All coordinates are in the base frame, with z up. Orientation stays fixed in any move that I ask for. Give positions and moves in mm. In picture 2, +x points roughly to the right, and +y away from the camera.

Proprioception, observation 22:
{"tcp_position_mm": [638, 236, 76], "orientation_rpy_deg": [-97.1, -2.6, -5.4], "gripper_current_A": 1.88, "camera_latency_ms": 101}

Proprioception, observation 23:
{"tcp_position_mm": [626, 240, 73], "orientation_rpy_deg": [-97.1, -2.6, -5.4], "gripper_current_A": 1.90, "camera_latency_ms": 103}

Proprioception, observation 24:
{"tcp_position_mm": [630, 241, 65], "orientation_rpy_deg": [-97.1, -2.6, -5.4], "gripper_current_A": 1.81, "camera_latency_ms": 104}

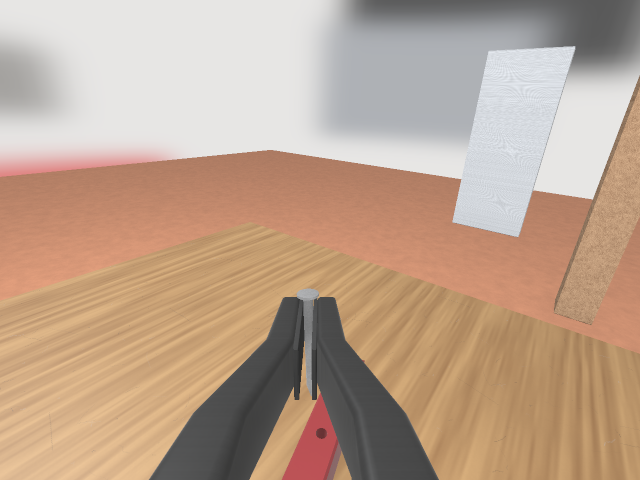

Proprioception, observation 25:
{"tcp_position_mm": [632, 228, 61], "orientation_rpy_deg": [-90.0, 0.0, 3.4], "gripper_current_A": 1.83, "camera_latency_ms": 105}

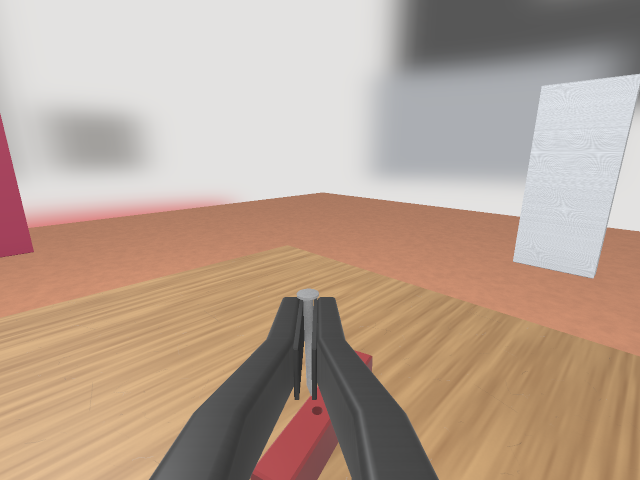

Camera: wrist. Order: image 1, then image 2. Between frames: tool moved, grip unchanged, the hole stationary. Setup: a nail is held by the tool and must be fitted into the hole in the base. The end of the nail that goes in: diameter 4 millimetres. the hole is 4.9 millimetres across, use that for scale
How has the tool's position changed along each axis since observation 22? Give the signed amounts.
[-6, -8, -15]
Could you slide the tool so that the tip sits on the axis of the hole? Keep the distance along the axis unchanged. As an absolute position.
[635, 226, 61]
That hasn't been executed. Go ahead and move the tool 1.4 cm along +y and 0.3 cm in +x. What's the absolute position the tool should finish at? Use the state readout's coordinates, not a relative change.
[635, 242, 61]
